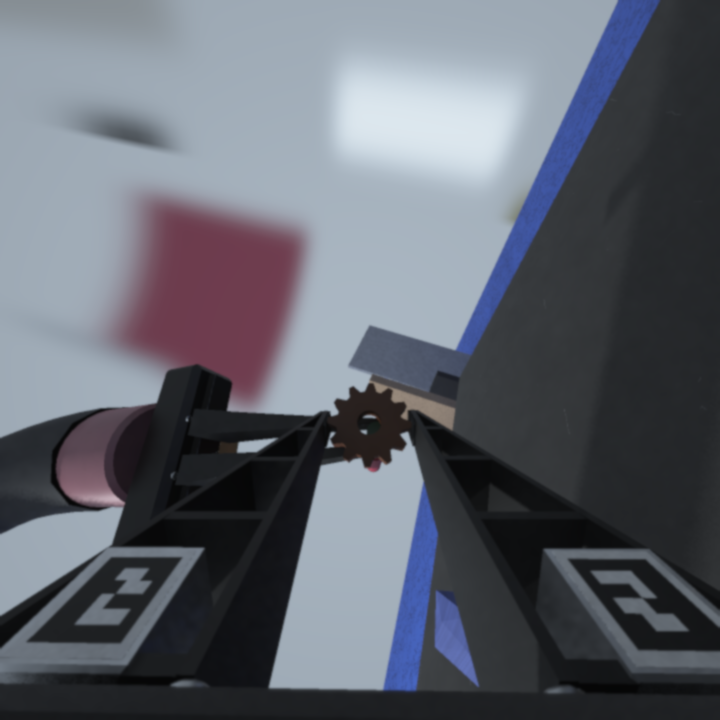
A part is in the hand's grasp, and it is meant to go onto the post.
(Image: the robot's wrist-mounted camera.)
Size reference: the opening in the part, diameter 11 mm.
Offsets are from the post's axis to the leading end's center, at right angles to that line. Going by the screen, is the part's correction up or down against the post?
The correction is down on the screen.

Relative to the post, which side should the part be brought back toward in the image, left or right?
Right

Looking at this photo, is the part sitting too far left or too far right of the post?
It's sitting too far left.

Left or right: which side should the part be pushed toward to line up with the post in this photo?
right
